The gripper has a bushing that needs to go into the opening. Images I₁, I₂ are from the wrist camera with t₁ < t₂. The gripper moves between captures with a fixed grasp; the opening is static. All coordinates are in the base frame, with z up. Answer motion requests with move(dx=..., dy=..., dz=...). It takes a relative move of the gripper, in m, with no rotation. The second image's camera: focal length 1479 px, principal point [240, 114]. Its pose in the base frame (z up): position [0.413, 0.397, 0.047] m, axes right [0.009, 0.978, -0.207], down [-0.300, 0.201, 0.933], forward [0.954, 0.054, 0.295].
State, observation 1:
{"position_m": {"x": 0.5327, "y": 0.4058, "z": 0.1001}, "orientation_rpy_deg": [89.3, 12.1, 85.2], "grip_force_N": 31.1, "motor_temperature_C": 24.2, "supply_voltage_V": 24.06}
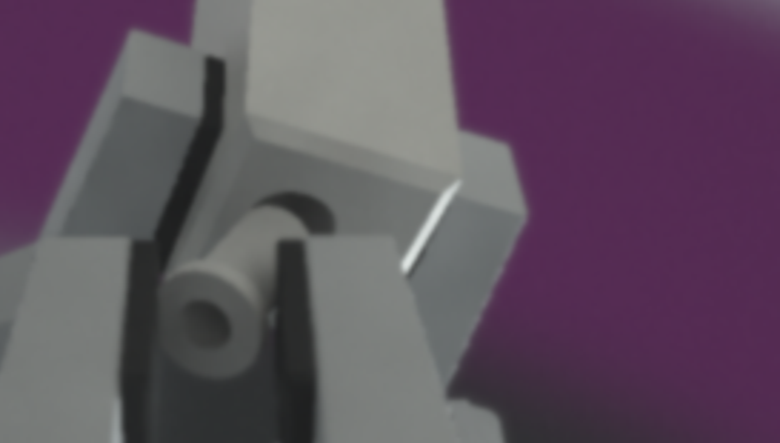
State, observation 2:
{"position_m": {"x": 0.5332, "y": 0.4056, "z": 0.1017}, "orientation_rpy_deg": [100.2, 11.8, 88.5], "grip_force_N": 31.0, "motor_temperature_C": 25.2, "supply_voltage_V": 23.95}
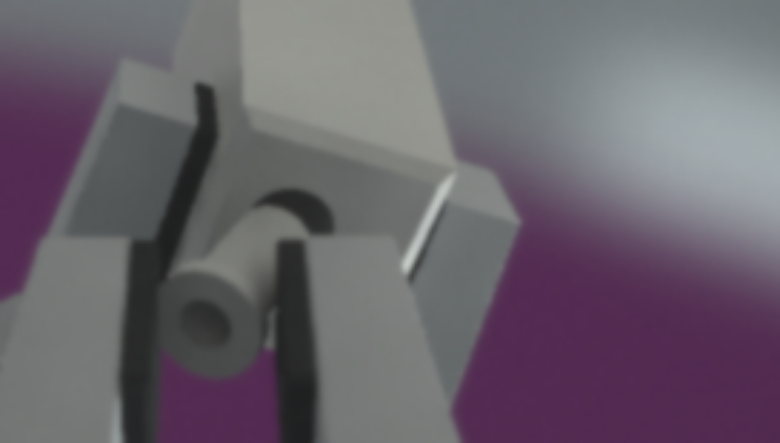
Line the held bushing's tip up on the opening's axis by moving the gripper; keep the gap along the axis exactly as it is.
move(dx=-0.0001, dy=0.0014, dz=-0.0010)
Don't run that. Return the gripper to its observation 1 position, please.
move(dx=-0.0005, dy=0.0002, dz=-0.0016)
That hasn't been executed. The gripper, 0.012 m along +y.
move(dx=0.0000, dy=0.0120, dz=0.0000)
